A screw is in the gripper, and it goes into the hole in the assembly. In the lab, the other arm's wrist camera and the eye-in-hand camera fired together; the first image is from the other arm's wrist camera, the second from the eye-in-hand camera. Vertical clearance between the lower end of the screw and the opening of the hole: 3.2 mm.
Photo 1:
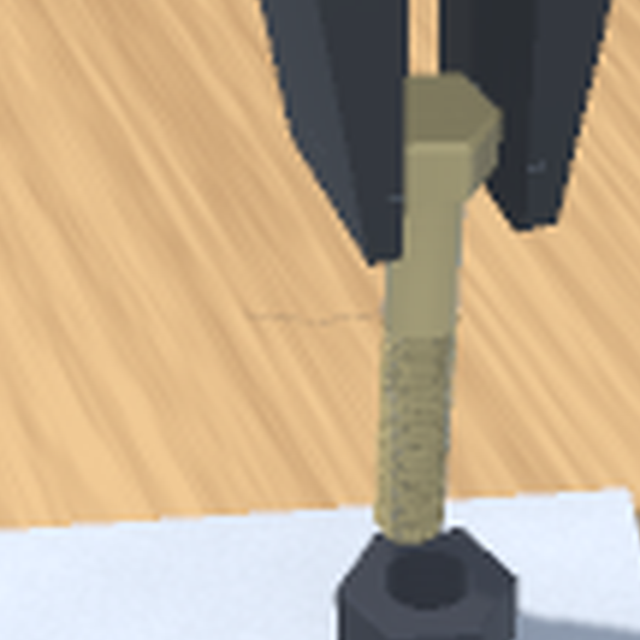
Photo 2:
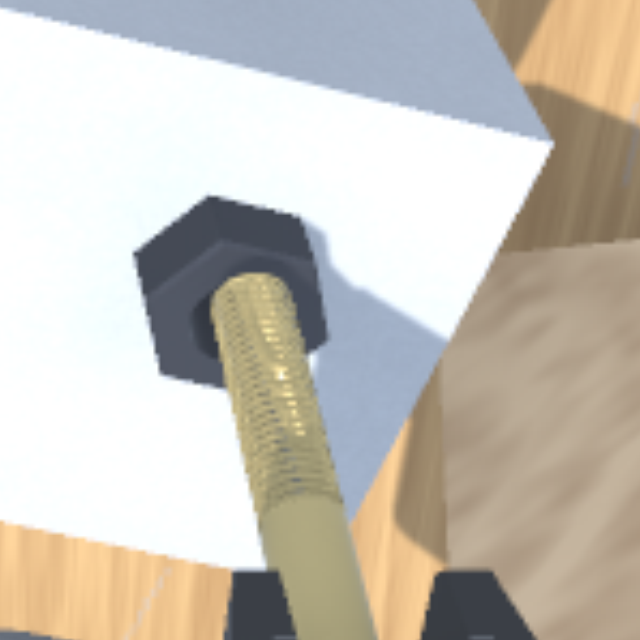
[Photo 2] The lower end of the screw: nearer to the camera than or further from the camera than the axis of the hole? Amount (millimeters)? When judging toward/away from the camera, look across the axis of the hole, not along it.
nearer, 4 mm
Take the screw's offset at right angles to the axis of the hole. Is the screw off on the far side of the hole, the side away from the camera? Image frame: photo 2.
No
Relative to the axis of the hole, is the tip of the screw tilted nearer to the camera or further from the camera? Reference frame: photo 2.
nearer
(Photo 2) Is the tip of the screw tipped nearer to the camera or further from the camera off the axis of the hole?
nearer
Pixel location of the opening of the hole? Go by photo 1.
[427, 579]
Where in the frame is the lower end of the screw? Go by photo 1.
[409, 519]
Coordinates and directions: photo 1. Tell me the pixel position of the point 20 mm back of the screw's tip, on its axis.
[418, 344]
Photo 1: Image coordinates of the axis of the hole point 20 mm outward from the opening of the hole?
[428, 390]
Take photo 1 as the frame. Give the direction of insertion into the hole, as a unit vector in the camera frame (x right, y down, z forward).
[0.01, 0.77, 0.63]
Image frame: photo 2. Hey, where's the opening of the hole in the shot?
[237, 322]
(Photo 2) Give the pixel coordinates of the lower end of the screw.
[250, 301]
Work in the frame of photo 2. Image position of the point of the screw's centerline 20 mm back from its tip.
[295, 494]
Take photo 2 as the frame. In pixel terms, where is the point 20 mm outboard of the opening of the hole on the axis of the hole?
[283, 488]
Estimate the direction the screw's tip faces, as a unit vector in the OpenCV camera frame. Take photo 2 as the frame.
[0.00, -0.65, 0.76]
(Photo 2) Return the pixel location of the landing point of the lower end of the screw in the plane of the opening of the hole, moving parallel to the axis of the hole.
[243, 277]
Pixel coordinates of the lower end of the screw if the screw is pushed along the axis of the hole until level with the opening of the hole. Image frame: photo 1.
[409, 548]
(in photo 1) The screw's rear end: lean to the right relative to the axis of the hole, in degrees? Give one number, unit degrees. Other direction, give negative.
2
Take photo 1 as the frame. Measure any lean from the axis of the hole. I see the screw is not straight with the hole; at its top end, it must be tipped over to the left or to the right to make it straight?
It must be tipped to the left.
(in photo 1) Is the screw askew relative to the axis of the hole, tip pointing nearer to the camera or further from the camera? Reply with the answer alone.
further
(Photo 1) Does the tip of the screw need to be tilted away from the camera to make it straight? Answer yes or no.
no
